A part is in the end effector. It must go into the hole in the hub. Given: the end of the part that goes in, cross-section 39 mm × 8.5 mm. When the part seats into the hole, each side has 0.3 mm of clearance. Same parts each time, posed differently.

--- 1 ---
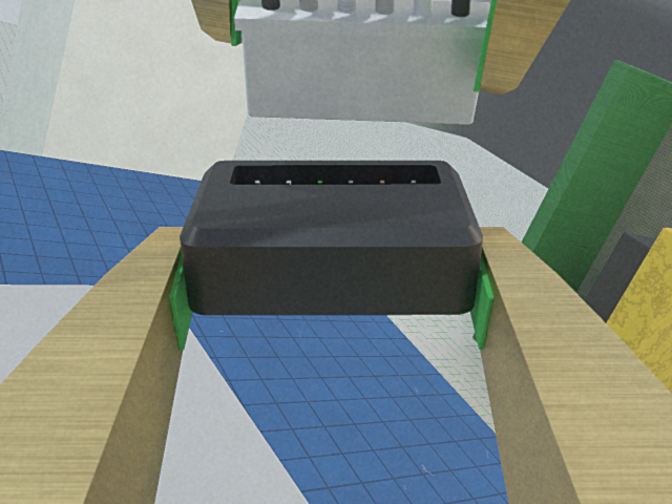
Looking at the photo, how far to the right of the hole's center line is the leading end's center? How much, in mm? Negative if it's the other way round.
+4.4

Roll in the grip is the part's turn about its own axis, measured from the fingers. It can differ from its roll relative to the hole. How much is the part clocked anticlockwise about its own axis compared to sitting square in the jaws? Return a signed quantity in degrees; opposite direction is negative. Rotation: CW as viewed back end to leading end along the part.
+18

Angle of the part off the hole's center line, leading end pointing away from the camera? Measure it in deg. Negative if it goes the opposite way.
+14

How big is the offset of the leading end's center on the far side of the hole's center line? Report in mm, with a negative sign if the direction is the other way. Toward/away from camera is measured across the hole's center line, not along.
-3.3

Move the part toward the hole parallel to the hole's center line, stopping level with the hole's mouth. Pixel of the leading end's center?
(358, 181)

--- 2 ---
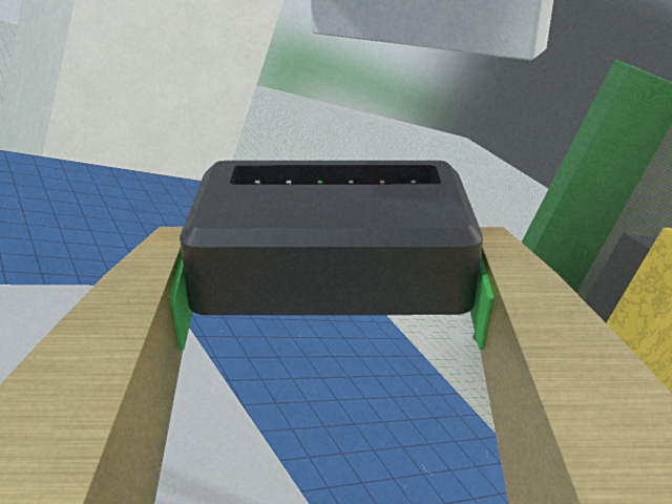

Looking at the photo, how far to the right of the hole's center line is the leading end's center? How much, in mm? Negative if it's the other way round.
+14.8

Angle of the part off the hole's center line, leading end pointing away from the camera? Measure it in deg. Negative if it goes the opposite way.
-1

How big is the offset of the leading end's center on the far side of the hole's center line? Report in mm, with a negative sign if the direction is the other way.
-3.6

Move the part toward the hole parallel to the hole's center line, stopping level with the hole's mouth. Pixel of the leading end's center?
(413, 184)

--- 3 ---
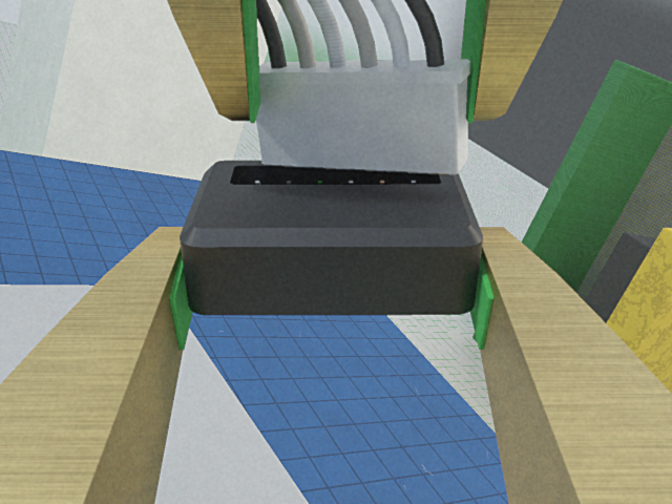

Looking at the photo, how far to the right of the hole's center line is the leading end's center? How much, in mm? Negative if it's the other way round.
+5.0

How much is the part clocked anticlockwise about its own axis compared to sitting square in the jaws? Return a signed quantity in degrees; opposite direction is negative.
-23

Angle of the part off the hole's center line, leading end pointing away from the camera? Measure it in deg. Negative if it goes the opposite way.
-4

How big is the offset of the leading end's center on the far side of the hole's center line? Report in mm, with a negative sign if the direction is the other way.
+0.1

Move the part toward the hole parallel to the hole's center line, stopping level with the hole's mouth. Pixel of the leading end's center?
(361, 174)

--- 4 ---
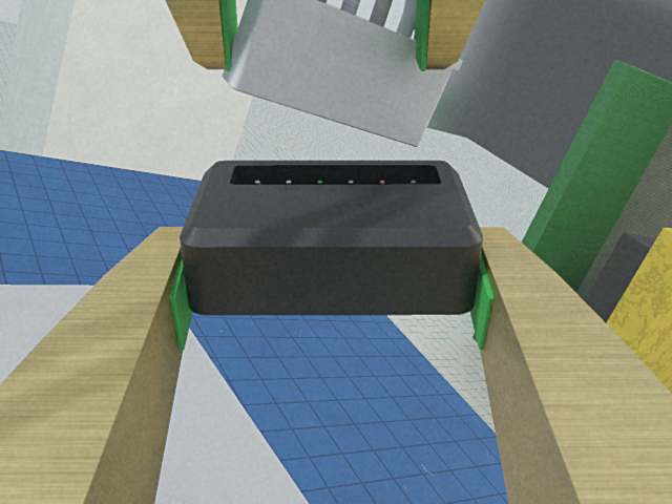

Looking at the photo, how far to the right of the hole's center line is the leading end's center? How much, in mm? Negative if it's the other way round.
-2.0

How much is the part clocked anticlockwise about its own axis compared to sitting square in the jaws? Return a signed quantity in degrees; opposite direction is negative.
+24

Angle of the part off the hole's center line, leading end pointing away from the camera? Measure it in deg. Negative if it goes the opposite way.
-9

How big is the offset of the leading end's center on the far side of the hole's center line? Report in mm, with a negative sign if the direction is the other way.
+0.9

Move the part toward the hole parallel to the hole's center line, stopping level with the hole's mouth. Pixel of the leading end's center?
(325, 172)
